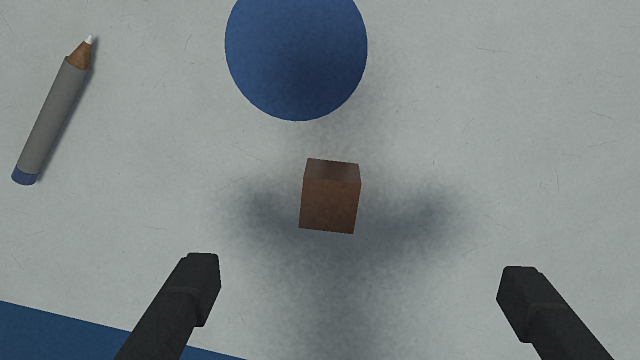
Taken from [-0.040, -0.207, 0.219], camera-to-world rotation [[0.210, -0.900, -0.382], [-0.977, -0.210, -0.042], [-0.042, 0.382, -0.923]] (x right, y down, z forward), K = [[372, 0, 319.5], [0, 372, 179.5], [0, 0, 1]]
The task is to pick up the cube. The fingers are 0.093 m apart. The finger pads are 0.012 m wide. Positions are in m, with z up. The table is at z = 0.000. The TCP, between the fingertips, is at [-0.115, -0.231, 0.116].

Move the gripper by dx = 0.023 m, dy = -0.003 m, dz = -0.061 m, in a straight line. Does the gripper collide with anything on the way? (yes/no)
no

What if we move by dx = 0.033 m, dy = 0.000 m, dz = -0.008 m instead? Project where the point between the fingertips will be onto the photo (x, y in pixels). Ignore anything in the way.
[382, 180]

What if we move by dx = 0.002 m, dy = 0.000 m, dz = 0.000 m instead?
[359, 271]

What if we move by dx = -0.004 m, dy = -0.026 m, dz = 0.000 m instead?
[430, 302]

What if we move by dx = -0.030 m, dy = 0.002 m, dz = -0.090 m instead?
[334, 221]
